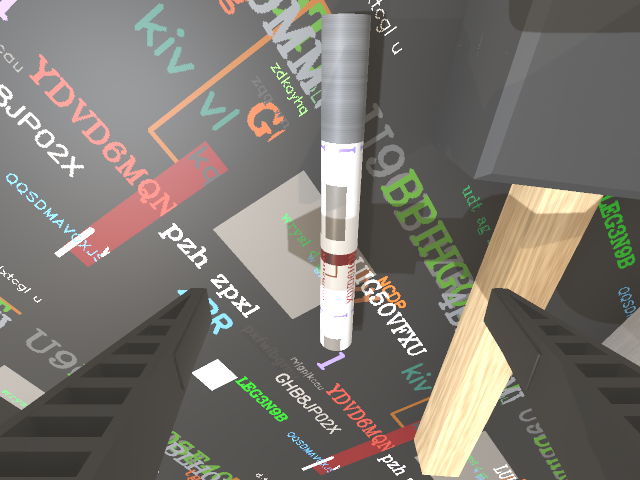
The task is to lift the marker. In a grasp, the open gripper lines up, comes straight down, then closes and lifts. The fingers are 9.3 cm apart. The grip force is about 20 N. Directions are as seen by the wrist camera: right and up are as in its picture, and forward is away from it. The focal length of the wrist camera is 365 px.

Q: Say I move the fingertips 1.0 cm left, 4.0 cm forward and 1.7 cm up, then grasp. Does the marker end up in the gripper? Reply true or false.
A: true

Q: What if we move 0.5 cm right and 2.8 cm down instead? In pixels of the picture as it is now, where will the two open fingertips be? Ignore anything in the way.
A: (226, 387) and (503, 387)

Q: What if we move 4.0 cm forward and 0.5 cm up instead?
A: (236, 277) and (446, 277)

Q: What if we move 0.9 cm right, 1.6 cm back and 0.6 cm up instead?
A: (225, 294) and (544, 294)
